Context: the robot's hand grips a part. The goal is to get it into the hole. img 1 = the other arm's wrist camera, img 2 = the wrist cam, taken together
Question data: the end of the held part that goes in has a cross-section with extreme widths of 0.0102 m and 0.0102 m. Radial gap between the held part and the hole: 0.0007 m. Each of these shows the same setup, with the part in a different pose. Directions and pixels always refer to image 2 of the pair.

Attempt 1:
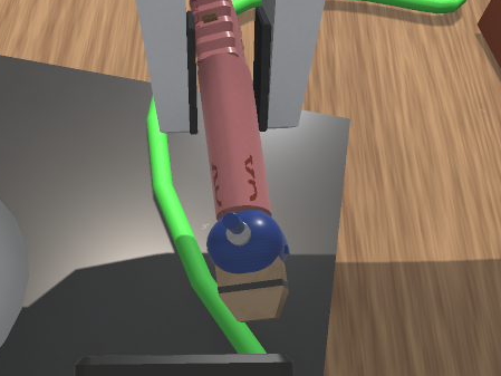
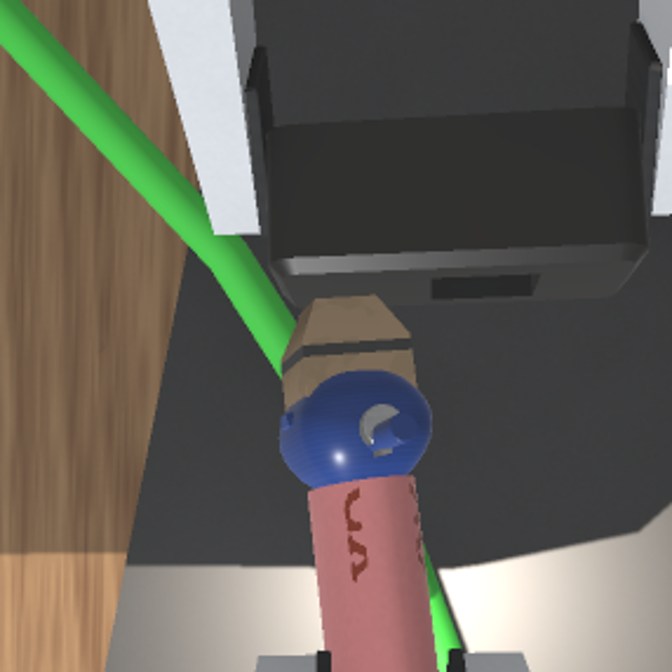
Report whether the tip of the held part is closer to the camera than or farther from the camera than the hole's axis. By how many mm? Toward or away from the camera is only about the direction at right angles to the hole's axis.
Closer, 21.1 mm

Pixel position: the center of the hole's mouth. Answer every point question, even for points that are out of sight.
(483, 287)

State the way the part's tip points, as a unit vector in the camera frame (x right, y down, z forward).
[-0.10, -0.98, 0.19]

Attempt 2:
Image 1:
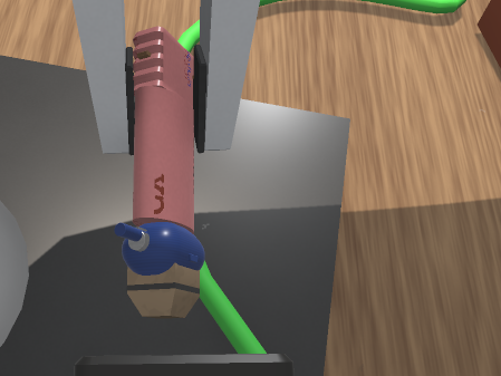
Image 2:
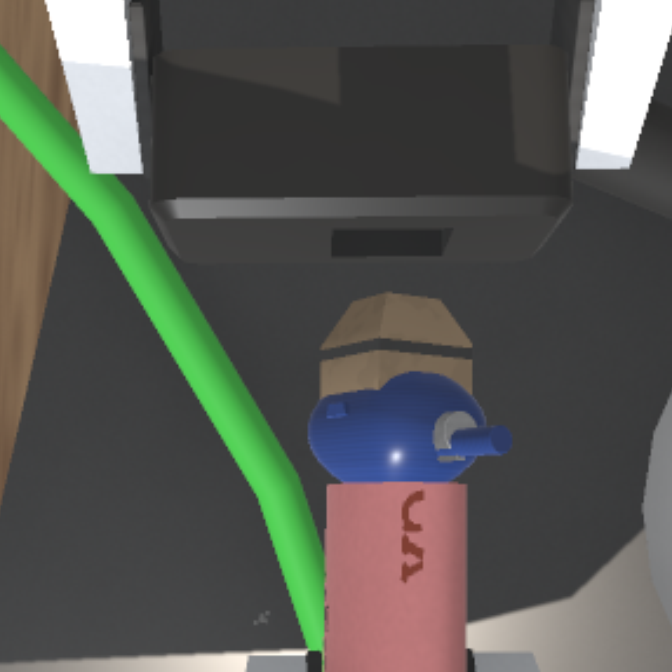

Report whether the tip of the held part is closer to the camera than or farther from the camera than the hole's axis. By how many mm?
Closer, 5.9 mm

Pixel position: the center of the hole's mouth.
(389, 243)

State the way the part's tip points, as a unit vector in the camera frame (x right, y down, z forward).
[0.03, -0.99, 0.17]

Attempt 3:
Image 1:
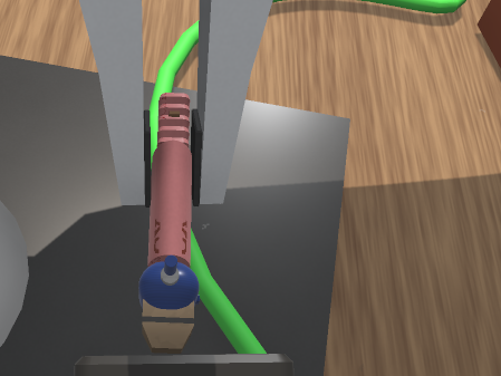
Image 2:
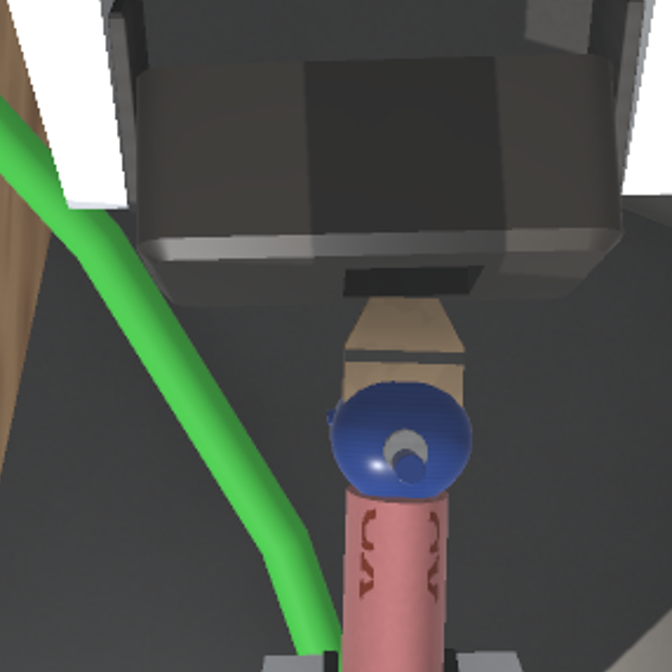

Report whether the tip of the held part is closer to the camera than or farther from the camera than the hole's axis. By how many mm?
Farther, 3.2 mm

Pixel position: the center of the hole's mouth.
(410, 282)

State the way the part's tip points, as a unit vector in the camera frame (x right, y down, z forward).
[0.03, -1.00, 0.02]

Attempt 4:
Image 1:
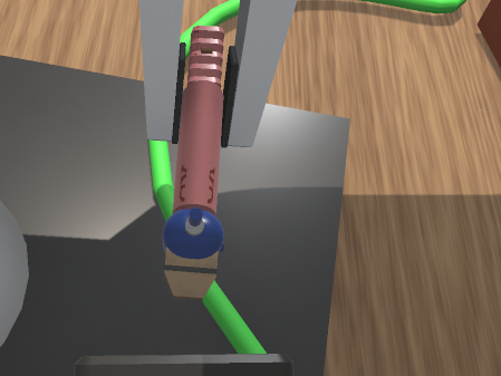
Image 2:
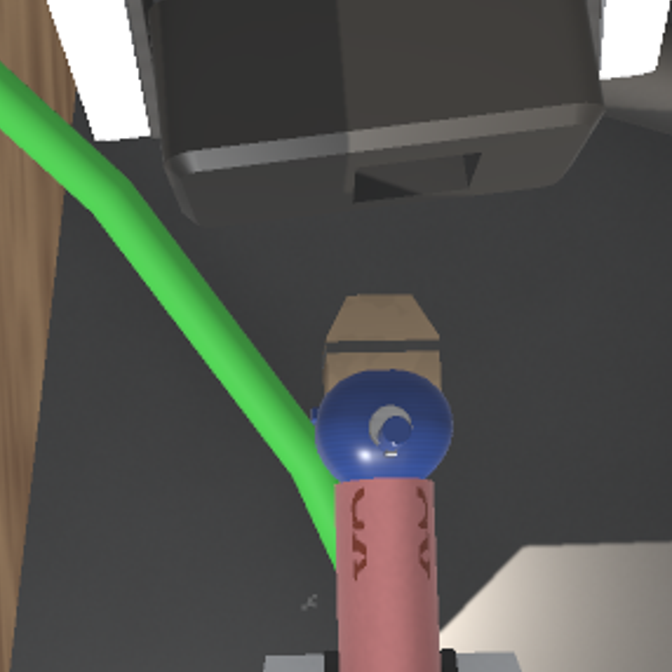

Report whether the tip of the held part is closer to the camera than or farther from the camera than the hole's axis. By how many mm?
Farther, 1.0 mm

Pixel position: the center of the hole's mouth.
(414, 178)

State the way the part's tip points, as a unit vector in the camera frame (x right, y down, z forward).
[-0.02, -0.98, 0.19]
